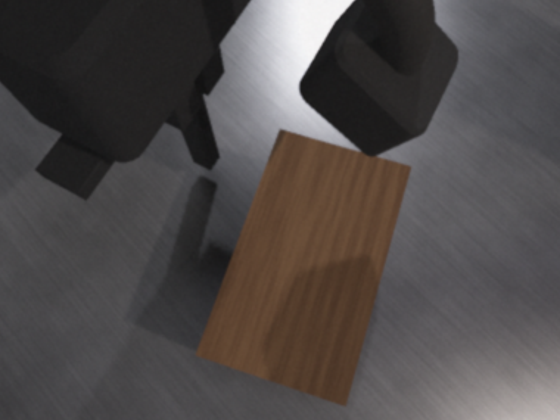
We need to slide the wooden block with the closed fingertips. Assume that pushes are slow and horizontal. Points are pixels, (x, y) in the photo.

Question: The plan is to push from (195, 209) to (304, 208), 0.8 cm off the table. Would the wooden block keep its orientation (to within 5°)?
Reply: No.
